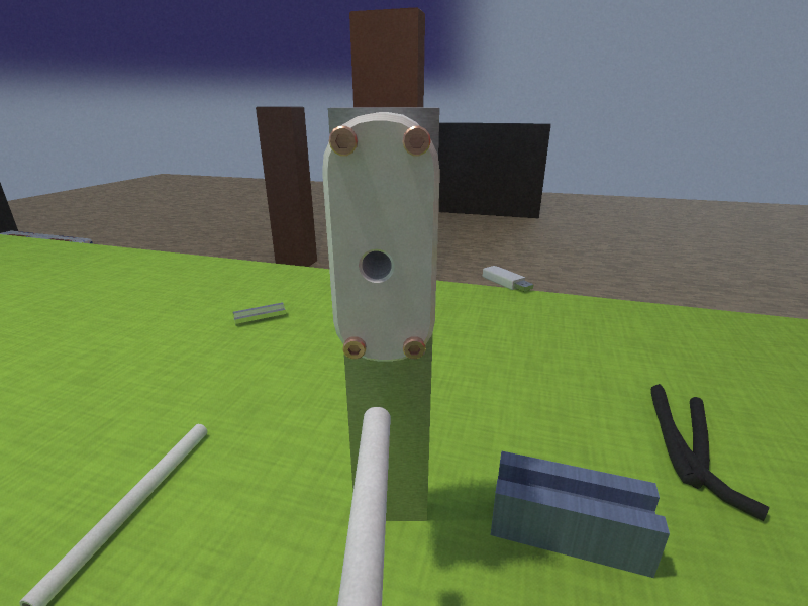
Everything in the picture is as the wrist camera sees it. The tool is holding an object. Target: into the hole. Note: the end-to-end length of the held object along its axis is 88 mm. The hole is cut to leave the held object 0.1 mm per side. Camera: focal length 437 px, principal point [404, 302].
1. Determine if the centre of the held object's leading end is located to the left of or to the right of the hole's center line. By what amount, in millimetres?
4.5 mm right
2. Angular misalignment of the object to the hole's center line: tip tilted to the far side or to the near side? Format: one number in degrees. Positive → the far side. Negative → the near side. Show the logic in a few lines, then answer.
If it were straight, the object would be seen about 39° from end-on
It's seen about 37° from end-on
Its tail end leans 39 - 37 = 2° to the near side, so its tip points to the far side
Answer: 2
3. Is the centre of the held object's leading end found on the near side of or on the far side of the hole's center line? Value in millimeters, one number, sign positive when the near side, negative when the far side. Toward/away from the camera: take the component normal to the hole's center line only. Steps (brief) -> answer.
Tip at [377, 418], hole at [376, 266]
Gap along the axis ≈ 8.9 mm
Pushed straight in, it lands at [378, 397]
Its miss has a component of 129.8 px to the far side
Scale that way ≈ 3.29 px/mm
Offset = 129.8 / 3.29 = 39.5 mm
Answer: -39.5
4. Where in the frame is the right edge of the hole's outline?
[391, 268]
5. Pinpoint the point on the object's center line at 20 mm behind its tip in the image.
[372, 472]
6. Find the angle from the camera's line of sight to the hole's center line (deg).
20
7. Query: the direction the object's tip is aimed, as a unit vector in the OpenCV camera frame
[0.00, -0.37, 0.93]
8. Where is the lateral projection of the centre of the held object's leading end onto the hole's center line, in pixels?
[374, 279]
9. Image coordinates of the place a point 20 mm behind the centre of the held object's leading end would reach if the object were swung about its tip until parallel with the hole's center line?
[372, 475]
